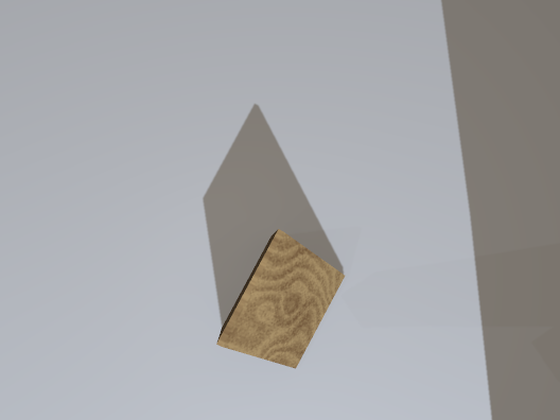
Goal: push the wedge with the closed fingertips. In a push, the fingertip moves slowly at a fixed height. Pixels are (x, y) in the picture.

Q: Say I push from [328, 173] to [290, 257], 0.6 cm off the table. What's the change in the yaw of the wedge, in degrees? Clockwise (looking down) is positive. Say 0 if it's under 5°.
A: 0
